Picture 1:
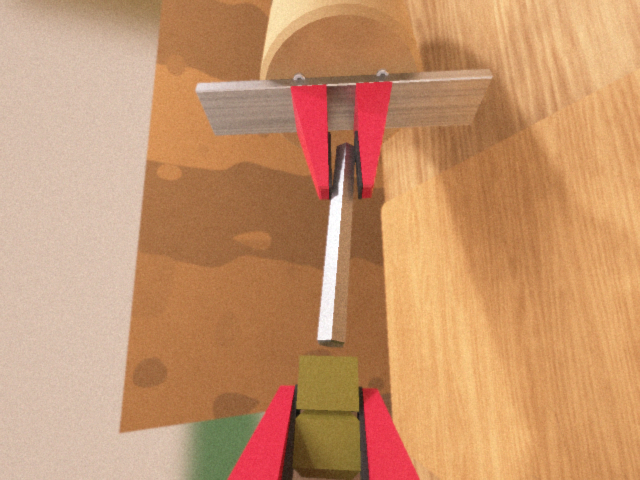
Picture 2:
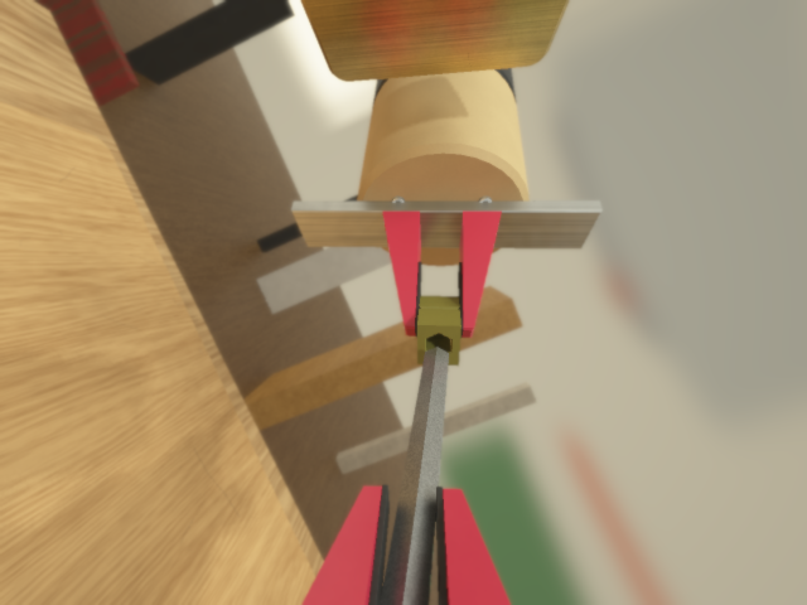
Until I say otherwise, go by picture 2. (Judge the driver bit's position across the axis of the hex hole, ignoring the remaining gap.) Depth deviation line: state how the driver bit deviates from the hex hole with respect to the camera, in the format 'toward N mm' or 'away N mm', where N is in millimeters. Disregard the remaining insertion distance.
away 1.5 mm

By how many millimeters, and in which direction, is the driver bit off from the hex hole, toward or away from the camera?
1.5 mm away from the camera

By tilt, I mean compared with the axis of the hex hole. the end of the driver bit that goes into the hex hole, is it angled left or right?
right
